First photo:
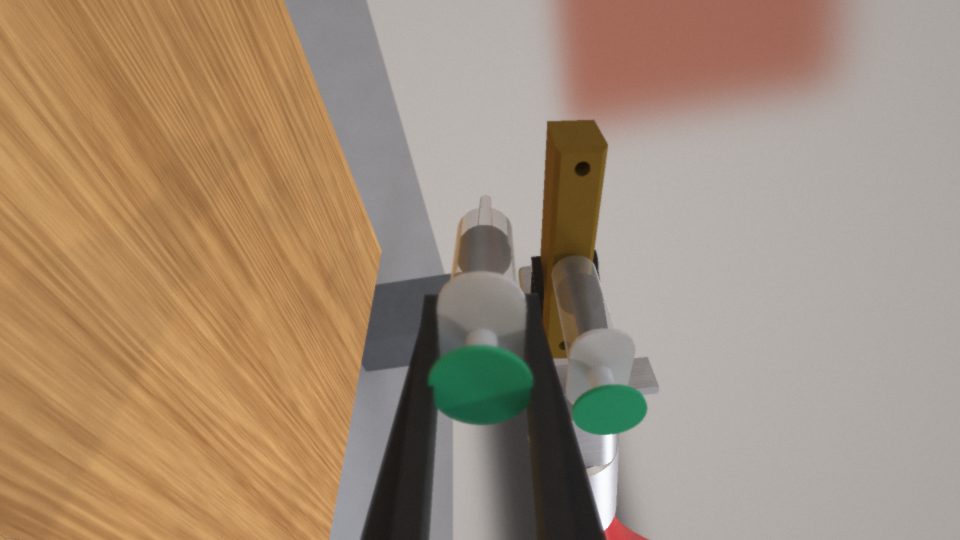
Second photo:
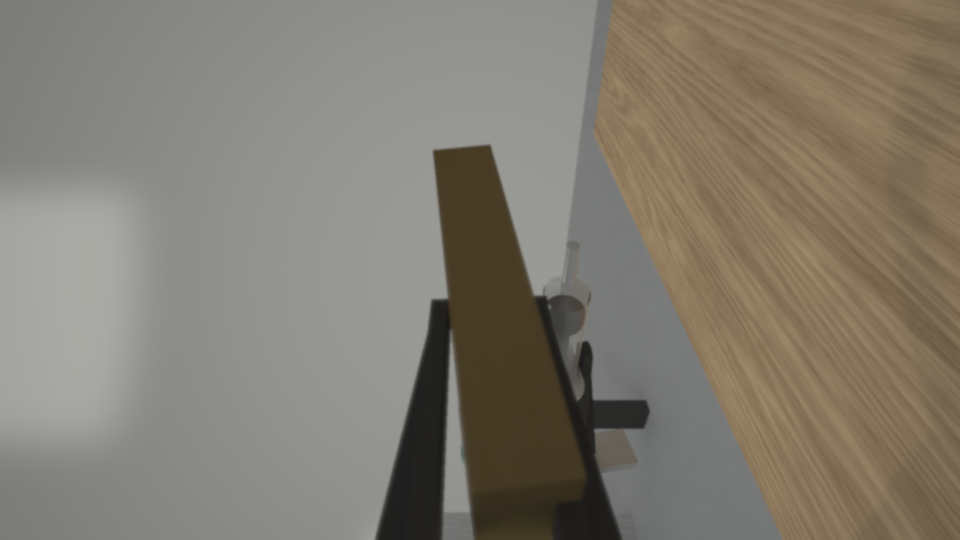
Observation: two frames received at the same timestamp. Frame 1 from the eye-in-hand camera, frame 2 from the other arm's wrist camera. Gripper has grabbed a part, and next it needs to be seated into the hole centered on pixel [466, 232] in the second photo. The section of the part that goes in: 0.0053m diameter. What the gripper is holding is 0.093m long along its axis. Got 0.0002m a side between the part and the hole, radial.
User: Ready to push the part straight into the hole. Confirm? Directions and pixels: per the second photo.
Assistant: Not yet. Tilt the part's rear end 4 degrees closer to the camera, pivoting on its tip. Move the part 36 mm left and 3 mm farther from the camera. Then slide it straight in.
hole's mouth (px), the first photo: [582, 169]
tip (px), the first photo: [485, 200]
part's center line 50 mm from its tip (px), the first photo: [483, 274]
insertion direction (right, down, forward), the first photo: [0.00, -0.59, 0.81]
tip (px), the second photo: [573, 245]
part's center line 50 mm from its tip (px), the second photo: [561, 332]
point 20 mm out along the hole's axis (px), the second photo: [469, 274]
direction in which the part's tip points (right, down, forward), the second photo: [-0.04, -0.68, -0.73]
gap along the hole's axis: 2 mm
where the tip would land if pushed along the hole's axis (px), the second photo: [574, 240]
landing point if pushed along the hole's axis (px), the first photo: [485, 198]
